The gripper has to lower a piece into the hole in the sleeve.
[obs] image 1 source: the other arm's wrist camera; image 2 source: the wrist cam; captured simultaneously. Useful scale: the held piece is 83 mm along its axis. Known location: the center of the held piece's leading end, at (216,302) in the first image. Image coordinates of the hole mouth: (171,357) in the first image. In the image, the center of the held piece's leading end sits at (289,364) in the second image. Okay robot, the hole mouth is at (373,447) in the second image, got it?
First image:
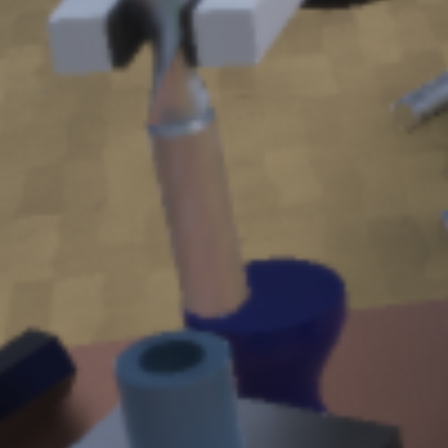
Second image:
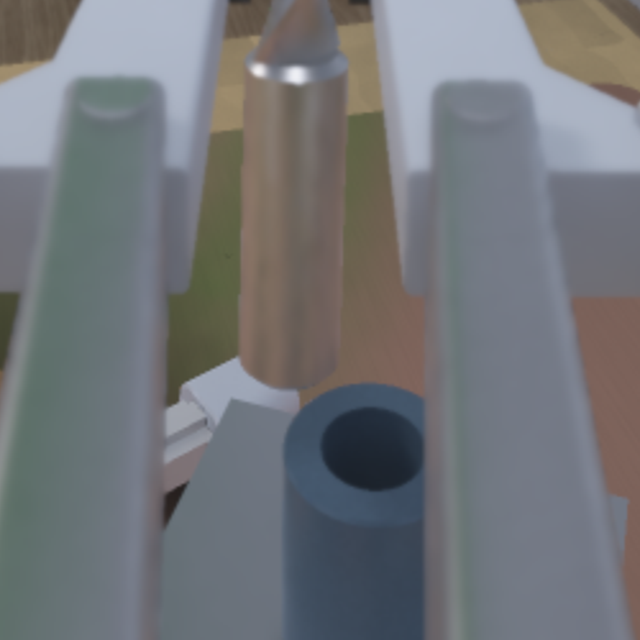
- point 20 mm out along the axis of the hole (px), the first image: (155,255)
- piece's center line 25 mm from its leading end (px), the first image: (192,177)
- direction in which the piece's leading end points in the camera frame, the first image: [0.11, 0.72, 0.68]
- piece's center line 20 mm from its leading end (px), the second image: (293,198)
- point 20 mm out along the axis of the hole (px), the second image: (377,297)
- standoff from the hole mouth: 11 mm
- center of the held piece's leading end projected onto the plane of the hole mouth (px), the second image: (288,444)
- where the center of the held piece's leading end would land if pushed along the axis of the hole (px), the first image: (224,357)

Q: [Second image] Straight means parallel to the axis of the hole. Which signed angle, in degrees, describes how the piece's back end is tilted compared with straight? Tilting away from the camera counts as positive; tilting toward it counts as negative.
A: +6°

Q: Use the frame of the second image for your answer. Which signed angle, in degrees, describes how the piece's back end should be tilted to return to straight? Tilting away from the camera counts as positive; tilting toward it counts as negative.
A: -6°

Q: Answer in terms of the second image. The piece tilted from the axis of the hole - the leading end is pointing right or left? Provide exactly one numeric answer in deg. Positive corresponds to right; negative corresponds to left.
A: -1

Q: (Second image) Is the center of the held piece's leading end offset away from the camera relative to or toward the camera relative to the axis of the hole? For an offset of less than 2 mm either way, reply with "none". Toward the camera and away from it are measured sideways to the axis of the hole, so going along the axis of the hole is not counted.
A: none

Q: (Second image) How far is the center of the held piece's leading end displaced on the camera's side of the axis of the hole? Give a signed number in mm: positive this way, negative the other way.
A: 0
